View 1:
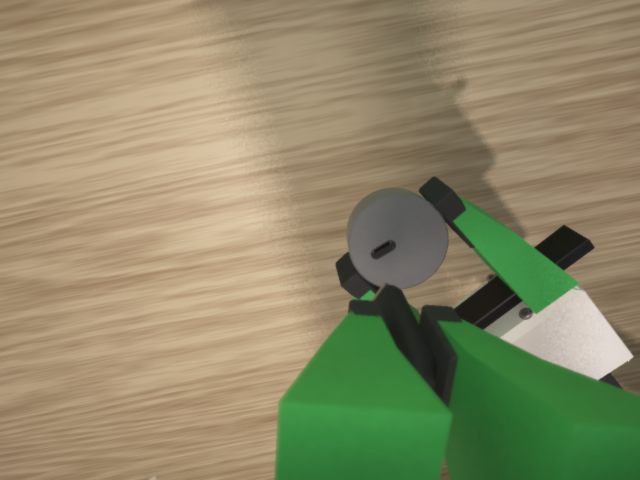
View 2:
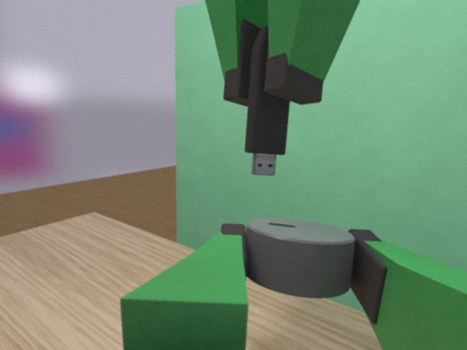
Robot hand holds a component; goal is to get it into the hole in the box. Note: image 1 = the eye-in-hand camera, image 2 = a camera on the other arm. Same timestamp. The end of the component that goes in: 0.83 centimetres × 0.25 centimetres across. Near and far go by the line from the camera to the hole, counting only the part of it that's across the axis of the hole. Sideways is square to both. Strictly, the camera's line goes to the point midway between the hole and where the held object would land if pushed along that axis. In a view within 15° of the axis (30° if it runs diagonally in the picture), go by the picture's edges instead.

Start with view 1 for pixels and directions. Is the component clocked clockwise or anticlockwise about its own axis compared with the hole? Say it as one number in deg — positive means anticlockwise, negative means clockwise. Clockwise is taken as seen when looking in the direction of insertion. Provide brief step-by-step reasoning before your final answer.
Across its tip, its midline runs from (373, 302) to (387, 283)
Matched to the hole, that would run from (369, 299) to (391, 286)
So it's rolled about 26° anticlockwise
So: 26

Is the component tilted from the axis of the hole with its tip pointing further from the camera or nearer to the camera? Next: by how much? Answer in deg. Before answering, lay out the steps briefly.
Tip at (380, 292)
30 mm back along its center line: (400, 347)
If it were straight, that would be at (396, 341)
The difference has a component of 7.9 px further from the camera
At about 3.6 px/mm, that's 7.9 / 3.6 = 2.2 mm
Its tail end leans asin(2.2 / 30) = 4° that way, so its tip points nearer to the camera
So: 4 deg nearer

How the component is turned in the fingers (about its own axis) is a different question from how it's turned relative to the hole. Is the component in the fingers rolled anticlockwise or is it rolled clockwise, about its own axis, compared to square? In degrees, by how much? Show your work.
Across its tip, its midline runs from (373, 302) to (387, 283)
Square in the fingers, that would run from (379, 304) to (382, 281)
So it's rolled about 27° clockwise
So: 27 deg clockwise

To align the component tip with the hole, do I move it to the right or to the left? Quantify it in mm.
6.2 mm right

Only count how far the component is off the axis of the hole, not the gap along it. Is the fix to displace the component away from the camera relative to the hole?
No

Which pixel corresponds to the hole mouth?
(383, 249)

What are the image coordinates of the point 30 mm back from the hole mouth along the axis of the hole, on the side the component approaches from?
(397, 280)

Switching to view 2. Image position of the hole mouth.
(281, 225)

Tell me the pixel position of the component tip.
(263, 175)

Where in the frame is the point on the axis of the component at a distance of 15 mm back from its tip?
(266, 129)

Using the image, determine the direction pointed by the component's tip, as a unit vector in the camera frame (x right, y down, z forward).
[-0.07, 0.99, 0.11]

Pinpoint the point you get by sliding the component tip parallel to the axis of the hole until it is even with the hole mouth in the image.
(258, 226)

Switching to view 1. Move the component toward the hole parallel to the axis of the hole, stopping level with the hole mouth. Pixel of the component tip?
(374, 274)

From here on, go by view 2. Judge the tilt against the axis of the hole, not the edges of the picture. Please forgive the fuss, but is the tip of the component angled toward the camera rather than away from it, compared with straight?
No

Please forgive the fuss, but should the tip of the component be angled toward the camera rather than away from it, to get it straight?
Yes
